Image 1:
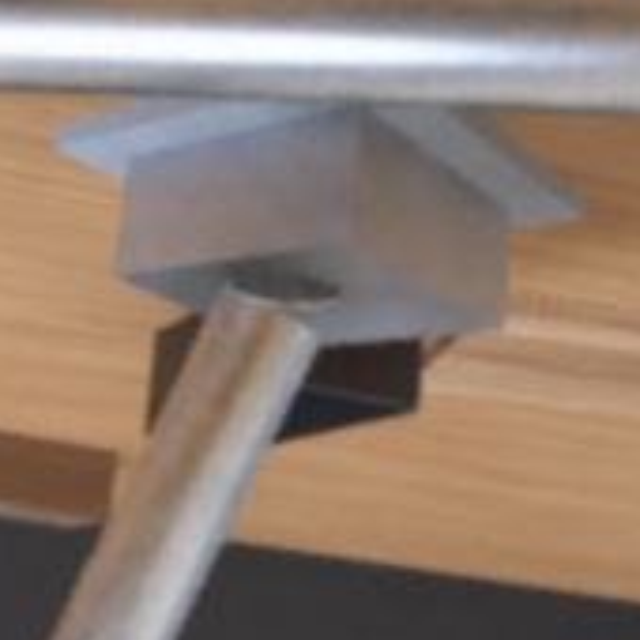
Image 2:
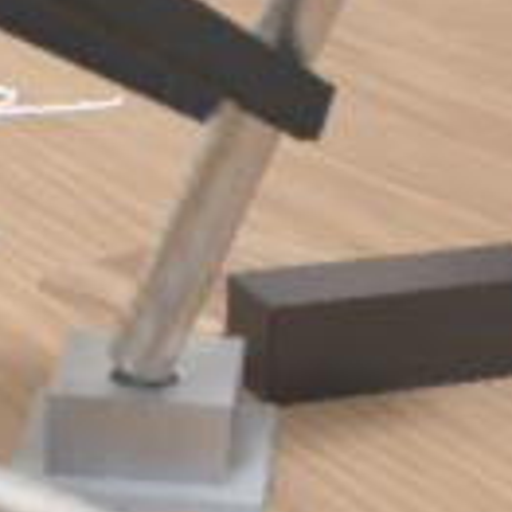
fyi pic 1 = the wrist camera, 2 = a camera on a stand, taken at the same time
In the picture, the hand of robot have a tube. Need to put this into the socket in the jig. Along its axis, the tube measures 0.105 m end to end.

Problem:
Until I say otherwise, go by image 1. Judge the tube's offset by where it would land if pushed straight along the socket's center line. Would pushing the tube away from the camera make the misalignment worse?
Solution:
No
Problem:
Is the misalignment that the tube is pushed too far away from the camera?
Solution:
No
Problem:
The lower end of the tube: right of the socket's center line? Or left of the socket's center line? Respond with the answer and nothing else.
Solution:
left
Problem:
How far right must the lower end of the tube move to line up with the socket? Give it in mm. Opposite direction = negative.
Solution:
1.6
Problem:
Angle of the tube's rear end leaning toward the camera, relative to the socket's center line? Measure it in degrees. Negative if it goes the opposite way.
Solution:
-7
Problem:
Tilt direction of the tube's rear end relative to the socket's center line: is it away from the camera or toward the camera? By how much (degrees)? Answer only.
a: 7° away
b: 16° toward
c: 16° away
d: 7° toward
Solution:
a
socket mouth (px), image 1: [284, 291]
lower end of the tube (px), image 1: [270, 316]
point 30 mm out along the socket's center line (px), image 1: [265, 492]
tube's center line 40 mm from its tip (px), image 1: [147, 566]
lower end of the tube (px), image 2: [138, 360]
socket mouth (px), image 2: [145, 375]
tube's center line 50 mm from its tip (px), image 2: [223, 173]
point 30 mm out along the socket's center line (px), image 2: [150, 249]
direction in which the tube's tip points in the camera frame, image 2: [-0.36, 0.82, 0.45]
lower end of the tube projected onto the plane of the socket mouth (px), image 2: [138, 381]
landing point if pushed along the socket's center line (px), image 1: [273, 282]
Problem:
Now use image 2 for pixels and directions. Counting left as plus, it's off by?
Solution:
1.6 mm
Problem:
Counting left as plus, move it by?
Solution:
-1.6 mm
